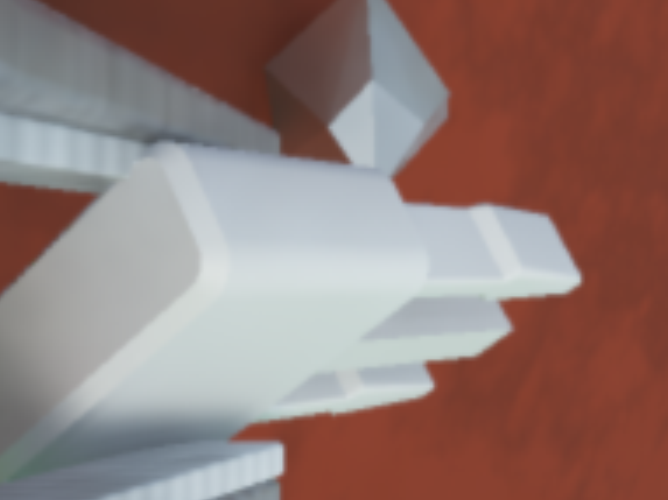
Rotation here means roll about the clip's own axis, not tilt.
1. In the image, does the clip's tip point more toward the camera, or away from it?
Away

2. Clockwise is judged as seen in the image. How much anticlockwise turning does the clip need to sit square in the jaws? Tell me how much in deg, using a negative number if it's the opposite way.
-32

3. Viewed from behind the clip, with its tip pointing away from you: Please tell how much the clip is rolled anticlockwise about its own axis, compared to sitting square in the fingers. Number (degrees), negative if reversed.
+32

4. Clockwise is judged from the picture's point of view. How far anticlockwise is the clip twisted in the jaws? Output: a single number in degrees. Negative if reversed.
+32
